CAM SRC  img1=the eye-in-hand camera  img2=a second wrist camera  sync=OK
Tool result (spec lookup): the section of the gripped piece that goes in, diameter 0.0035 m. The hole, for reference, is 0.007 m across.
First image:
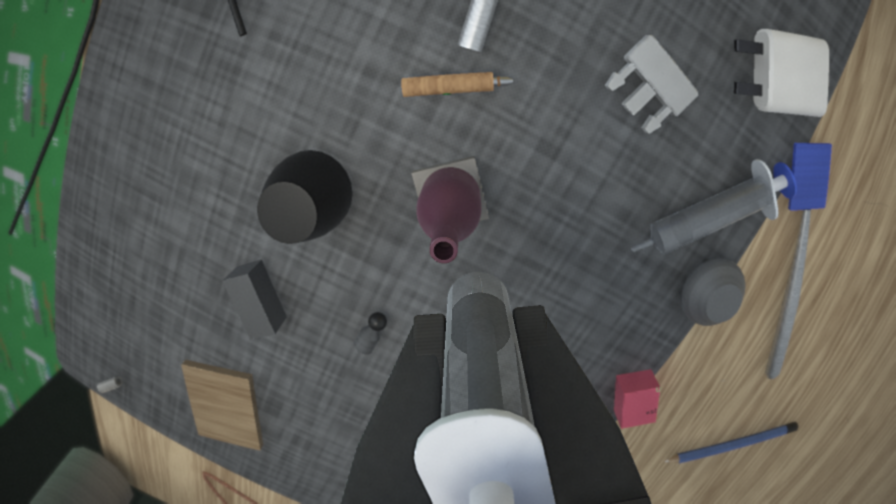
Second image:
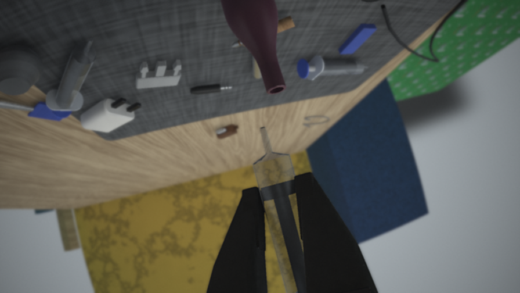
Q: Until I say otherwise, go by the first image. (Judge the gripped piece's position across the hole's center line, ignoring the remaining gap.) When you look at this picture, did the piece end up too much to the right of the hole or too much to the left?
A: right
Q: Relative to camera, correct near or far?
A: Near
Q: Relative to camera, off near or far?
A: Far
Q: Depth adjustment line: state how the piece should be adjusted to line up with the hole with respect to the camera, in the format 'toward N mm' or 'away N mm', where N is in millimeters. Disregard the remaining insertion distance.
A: toward 2.5 mm
